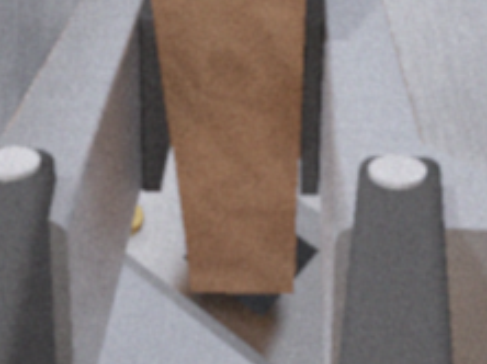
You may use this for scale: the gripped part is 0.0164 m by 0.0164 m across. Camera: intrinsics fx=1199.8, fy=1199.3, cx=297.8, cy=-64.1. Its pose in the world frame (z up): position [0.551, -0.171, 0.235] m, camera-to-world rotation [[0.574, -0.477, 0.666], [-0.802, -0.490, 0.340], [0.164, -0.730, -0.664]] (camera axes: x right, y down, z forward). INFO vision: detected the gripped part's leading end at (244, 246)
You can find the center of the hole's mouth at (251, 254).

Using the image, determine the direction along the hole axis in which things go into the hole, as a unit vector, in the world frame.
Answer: [0.00, 0.00, -1.00]
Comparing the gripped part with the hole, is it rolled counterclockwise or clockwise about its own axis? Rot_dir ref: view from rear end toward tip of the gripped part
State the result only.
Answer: counterclockwise
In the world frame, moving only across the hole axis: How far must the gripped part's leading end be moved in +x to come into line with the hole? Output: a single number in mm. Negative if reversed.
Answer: 2.1
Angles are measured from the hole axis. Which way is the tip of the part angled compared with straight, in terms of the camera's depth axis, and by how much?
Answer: Away from the camera, 11.0°
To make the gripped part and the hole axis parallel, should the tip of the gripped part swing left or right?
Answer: left
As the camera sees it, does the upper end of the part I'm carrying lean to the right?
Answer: No
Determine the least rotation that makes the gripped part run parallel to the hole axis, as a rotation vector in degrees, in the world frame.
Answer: [1, 13, 0]
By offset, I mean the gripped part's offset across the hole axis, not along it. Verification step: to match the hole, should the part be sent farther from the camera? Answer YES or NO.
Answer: YES
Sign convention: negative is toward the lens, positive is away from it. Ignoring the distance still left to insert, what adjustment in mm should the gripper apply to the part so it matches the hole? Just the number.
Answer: 1.6
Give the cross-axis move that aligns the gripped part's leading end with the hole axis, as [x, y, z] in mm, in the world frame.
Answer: [2.1, -0.6, 0.0]
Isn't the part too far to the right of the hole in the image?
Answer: No
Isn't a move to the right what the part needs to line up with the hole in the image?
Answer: Yes
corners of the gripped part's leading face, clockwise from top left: (204, 206), (288, 208), (286, 289), (199, 287)
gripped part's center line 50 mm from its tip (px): (238, 91)
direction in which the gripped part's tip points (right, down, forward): [-0.02, 0.62, 0.79]
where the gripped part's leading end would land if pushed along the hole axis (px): (241, 260)
